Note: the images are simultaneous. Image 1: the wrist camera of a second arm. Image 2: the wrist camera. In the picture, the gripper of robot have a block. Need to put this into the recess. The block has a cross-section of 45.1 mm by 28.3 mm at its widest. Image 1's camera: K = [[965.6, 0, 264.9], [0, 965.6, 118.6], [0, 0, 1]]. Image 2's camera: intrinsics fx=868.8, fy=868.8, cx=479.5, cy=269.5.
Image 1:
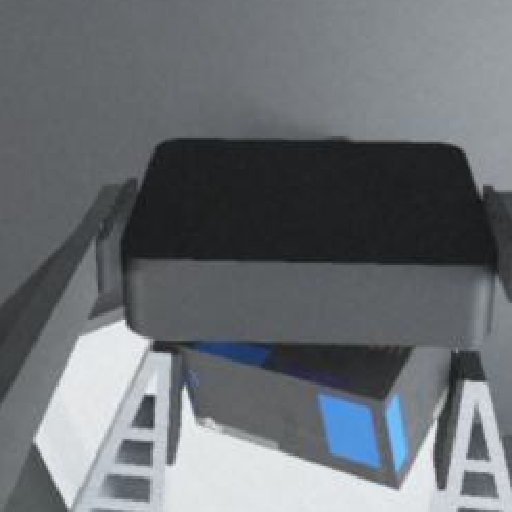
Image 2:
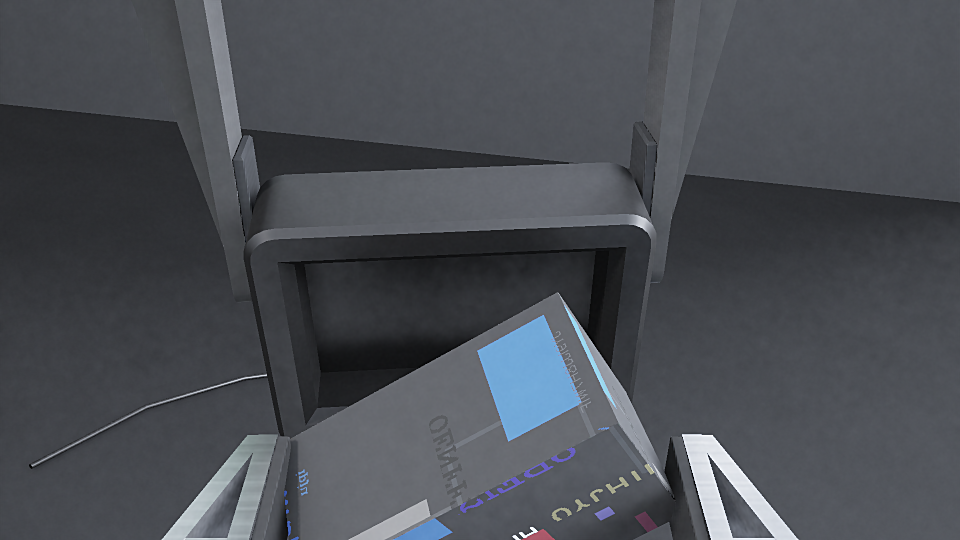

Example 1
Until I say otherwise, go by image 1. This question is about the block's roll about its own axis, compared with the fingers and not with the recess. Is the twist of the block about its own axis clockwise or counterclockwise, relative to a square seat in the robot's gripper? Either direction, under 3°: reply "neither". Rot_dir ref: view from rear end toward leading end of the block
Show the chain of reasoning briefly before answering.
Across its leading end, its midline runs from x=210, y=298 to x=415, y=347
Square in the fingers, that would run from x=192, y=333 to x=424, y=308
So it's rolled about 27° counterclockwise
So: Counterclockwise

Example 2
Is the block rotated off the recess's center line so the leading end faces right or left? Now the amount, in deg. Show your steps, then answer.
Leading end at x=306, y=321
20 mm back along its center line: x=323, y=396
If it were straight, that would be at x=305, y=404
The difference has a component of 17.7 px right
At about 4.97 px/mm, that's 17.7 / 4.97 = 3.6 mm
Its rear end leans asin(3.6 / 20) = 10° that way, so its leading end points left
So: Left, 10°

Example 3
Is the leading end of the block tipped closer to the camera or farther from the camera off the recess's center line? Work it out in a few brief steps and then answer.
Leading end at x=306, y=321
20 mm back along its center line: x=323, y=396
If it were straight, that would be at x=305, y=404
The difference has a component of 6.7 px farther from the camera
At about 3.28 px/mm, that's 6.7 / 3.28 = 2.0 mm
Its rear end leans asin(2.0 / 20) = 6° that way, so its leading end points closer to the camera
So: Closer

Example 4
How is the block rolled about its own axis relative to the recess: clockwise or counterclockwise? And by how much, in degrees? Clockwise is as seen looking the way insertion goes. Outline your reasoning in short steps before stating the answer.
Across its leading end, its midline runs from x=210, y=298 to x=415, y=347
Matched to the recess, that would run from x=192, y=334 to x=424, y=307
So it's rolled about 28° counterclockwise
So: Counterclockwise, 28°

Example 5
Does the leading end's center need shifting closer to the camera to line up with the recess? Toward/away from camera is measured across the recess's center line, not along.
Yes

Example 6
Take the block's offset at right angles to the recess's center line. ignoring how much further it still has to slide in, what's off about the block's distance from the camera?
it's too far
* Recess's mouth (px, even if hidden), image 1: x=307, y=274
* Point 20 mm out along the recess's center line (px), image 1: x=306, y=363
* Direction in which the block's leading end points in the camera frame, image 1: [-0.19, -0.86, -0.47]
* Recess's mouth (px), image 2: x=455, y=341
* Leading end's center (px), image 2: x=460, y=416
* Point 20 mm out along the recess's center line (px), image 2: x=463, y=437
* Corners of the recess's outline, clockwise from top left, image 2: x=293, y=272, x=611, y=258, x=595, y=401, x=316, y=416
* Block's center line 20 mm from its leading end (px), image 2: x=496, y=534
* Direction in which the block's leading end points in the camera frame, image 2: [-0.25, -0.66, 0.70]
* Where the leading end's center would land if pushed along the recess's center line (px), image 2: x=456, y=358
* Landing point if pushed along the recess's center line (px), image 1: x=307, y=264

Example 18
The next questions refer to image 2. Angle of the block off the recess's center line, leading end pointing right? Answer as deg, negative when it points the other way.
-10

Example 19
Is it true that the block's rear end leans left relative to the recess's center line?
No

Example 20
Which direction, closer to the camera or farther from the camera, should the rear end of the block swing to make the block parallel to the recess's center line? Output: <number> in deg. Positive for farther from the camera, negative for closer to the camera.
-6

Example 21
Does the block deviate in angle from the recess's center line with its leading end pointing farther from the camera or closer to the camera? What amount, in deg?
Closer, 6°
